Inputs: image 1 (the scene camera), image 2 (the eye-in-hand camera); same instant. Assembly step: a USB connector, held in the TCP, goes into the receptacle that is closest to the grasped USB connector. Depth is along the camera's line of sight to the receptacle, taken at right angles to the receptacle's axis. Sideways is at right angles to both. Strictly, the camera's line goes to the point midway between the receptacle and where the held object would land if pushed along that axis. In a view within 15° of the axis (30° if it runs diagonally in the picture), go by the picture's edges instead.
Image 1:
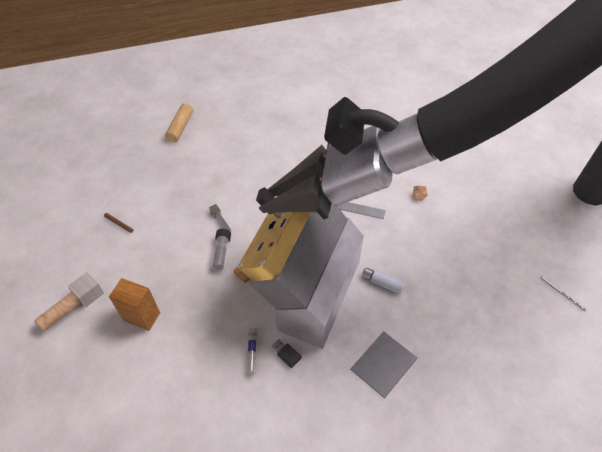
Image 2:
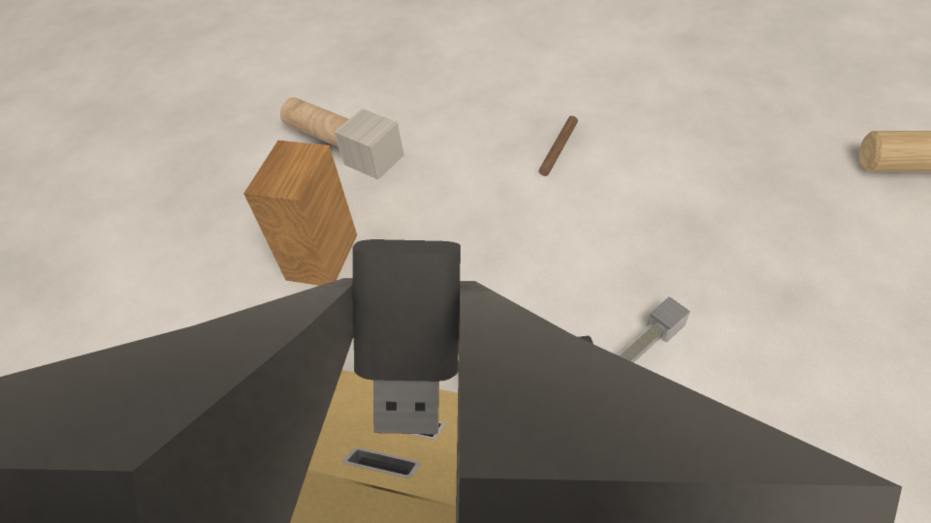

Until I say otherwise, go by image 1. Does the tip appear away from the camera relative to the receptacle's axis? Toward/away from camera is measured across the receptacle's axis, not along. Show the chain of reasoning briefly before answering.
Image 1: tip at (280, 214), receptacle at (283, 222)
Image 2: tip at (406, 428), receptacle at (381, 462)
Let g be the gap along the axis, d the offset away from image 1's camera, and s the offset to the right in image 1
s ≈ 4.0 mm
In image 1 it looks 8.5 mm out along the axis: 0.89 g + 0.45 d = 8.5
In image 2 it looks 4.1 mm across the axis (right is positive): 0.82 d + 0.57 s = 4.1
Solving: g = 8.4 mm, d = 2.2 mm
=> Yes
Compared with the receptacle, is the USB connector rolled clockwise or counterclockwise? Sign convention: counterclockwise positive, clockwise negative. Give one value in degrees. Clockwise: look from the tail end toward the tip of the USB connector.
14
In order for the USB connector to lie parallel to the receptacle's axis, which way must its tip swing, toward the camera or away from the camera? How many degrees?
Toward, 5 degrees
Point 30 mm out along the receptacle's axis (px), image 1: (266, 204)
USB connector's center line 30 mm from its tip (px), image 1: (263, 197)
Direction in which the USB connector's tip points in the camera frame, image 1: [0.57, 0.61, 0.55]
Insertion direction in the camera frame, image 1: [0.60, 0.65, 0.47]
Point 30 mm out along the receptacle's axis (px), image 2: (394, 314)
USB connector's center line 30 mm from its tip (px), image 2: (407, 276)
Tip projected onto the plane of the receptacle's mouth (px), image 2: (402, 468)
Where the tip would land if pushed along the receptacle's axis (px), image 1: (285, 219)
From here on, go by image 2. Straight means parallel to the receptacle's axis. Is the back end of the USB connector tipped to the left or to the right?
left
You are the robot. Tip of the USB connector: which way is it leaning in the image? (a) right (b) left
a
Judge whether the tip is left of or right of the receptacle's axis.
Right
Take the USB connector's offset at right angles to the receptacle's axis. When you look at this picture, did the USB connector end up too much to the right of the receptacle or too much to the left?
right
